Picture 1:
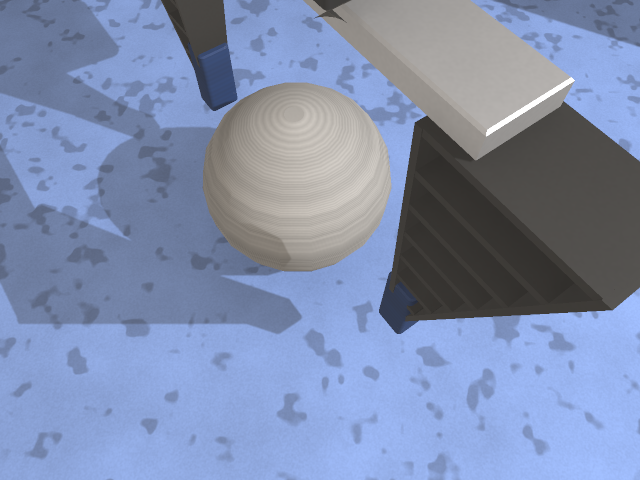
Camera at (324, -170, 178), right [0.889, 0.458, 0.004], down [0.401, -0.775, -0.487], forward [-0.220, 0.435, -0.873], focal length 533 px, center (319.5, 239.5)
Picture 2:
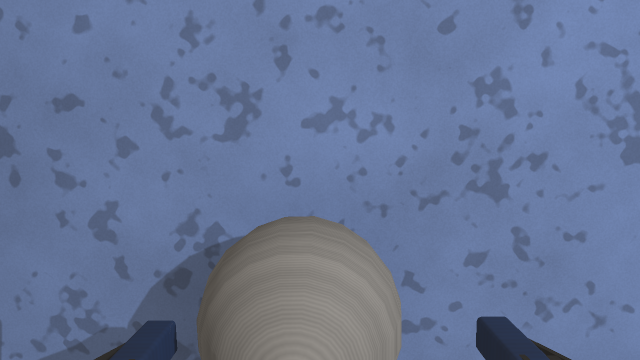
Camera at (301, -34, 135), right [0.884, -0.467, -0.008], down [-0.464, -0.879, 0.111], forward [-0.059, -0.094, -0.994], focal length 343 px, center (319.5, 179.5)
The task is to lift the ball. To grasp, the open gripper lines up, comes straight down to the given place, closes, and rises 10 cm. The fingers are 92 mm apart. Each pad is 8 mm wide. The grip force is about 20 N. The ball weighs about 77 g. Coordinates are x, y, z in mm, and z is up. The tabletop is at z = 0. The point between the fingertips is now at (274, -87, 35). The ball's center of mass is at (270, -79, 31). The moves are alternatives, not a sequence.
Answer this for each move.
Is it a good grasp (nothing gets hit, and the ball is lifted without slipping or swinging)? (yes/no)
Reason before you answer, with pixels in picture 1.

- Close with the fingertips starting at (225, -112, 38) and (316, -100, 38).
Open fingertips: (125, 187) and (404, 276)
Their height above the table: 38 mm
Way in: clear.
The fingers overlap it by 15 mm from their tips.
They only catch its edge, so the first finger pushes it aside.
Answer: no

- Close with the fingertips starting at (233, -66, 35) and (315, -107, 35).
Open fingertips: (226, 106) and (391, 300)
Their height above the table: 35 mm
Way in: clear.
The fingers overlap it by 27 mm from their tips.
Width at the pads: 60 mm
Once gripped, the pads press on it about 10° from head-on.
Weight: about 77 g
Center of mass: (297, 178), 4 mm horizontally from the middle of where it's gripped
The pads can hold that.
Answer: yes
